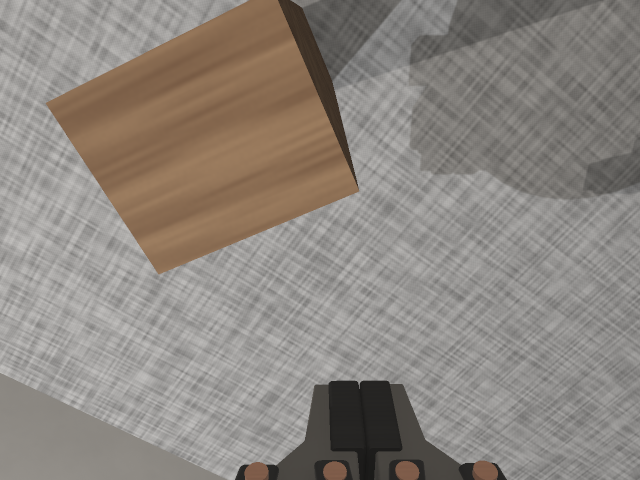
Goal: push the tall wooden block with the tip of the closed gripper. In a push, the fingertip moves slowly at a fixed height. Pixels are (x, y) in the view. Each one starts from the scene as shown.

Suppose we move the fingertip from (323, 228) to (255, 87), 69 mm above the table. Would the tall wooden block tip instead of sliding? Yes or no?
Yes

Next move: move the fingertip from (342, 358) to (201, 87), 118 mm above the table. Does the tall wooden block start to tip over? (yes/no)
yes
